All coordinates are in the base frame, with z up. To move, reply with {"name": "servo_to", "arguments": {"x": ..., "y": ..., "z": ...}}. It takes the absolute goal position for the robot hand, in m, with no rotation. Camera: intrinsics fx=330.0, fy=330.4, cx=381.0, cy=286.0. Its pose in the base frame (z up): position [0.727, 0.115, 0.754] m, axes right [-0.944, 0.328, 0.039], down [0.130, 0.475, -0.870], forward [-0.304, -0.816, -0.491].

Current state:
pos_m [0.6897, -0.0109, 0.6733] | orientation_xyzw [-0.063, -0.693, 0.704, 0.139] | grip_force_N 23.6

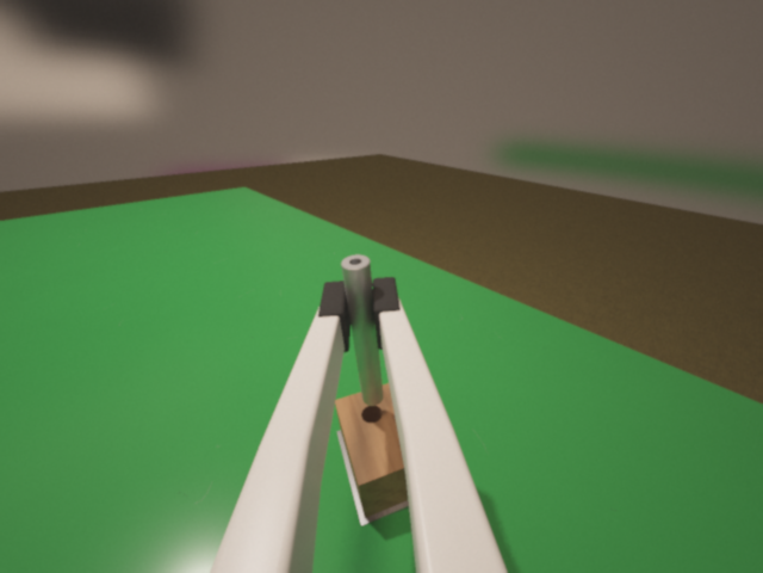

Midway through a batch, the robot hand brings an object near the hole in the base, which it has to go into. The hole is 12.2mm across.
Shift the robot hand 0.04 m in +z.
{"name": "servo_to", "arguments": {"x": 0.6897, "y": -0.0109, "z": 0.7133}}

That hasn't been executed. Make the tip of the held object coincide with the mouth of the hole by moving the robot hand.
{"name": "servo_to", "arguments": {"x": 0.6897, "y": -0.0113, "z": 0.6590}}
